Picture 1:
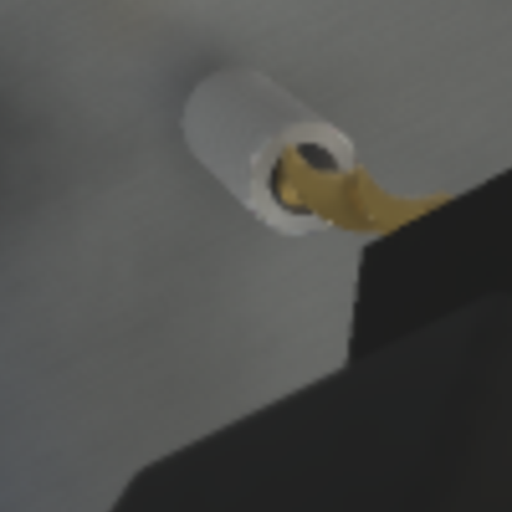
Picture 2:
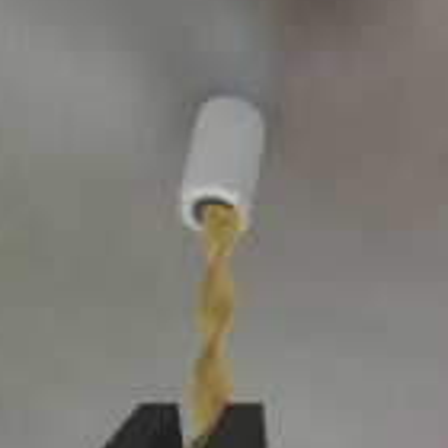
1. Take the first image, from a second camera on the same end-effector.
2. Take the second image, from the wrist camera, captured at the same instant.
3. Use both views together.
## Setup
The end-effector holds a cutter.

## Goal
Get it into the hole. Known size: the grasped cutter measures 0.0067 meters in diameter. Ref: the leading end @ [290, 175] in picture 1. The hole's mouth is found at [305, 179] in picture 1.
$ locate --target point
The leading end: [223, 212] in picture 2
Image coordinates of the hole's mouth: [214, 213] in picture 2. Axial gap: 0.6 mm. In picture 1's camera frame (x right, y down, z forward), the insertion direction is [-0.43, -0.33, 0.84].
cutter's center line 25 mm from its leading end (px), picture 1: [400, 214]
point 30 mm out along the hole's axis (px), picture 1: [415, 273]
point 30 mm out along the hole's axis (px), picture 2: [189, 342]
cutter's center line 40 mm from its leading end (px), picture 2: [209, 411]
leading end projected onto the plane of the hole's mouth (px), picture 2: [223, 209]
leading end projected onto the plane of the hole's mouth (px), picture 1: [289, 173]

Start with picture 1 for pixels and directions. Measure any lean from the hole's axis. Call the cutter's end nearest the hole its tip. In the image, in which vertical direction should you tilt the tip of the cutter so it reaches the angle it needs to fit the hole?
Up

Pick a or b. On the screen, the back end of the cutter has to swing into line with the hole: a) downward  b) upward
a

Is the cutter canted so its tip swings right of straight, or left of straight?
Left

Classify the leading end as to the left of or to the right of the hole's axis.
left

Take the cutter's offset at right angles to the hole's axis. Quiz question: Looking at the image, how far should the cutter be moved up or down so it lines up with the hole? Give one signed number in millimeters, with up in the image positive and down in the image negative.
-0.9 mm

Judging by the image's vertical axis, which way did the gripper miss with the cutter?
Up

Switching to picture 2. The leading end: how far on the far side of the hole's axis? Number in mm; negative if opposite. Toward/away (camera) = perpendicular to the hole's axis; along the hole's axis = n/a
-1.4

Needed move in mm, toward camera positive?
-1.4 mm
